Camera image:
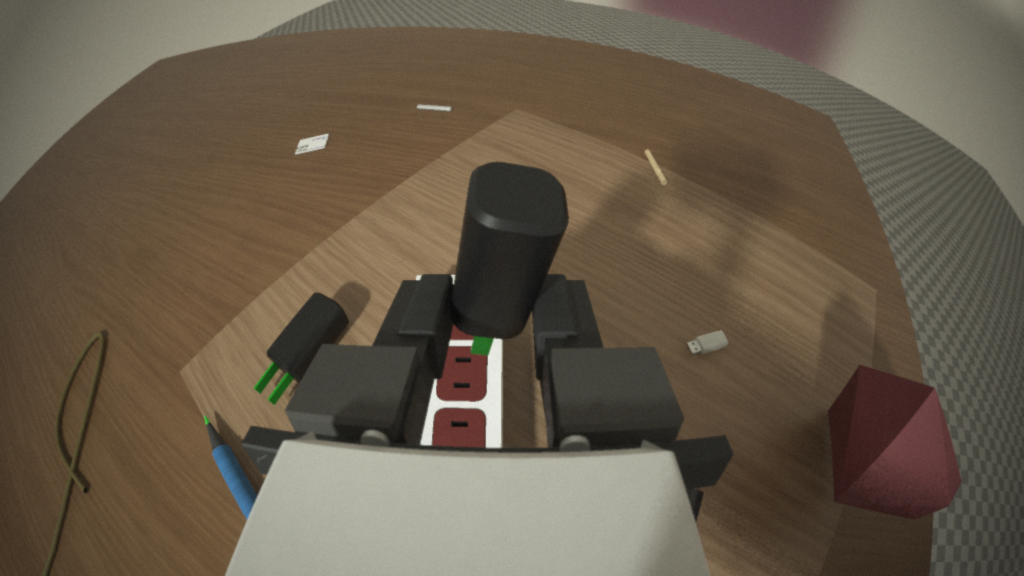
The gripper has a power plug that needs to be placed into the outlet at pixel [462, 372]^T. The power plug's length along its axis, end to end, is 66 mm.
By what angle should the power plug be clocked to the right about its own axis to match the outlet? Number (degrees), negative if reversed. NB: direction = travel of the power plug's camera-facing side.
1

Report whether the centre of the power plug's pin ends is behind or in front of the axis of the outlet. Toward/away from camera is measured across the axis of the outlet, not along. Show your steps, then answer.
Tip at (480, 337), outlet at (462, 372)
Gap along the axis ≈ 41.3 mm
Pushed straight in, it lands at (487, 385)
Its miss has a component of 17.2 px toward the viewer
Scale that way ≈ 2.03 px/mm
Offset = 17.2 / 2.03 = 8.5 mm
So: in front

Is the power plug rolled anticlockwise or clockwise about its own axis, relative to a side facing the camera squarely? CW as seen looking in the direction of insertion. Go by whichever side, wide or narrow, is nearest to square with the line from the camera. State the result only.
anticlockwise

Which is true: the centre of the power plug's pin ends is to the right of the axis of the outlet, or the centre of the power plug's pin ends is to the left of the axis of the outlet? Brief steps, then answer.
Tip at (480, 337), outlet at (462, 372)
Gap along the axis ≈ 41.3 mm
Pushed straight in, it lands at (487, 385)
Its miss has a component of 21.9 px to the right
Scale that way ≈ 2.25 px/mm
Offset = 21.9 / 2.25 = 9.7 mm
So: right

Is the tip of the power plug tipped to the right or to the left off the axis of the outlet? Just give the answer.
left

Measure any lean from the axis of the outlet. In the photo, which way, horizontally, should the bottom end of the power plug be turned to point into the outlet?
Right
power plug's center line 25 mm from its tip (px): (491, 295)
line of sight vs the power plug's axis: 31 deg
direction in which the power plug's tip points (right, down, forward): [-0.20, 0.59, 0.78]
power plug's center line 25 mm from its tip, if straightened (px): (474, 295)
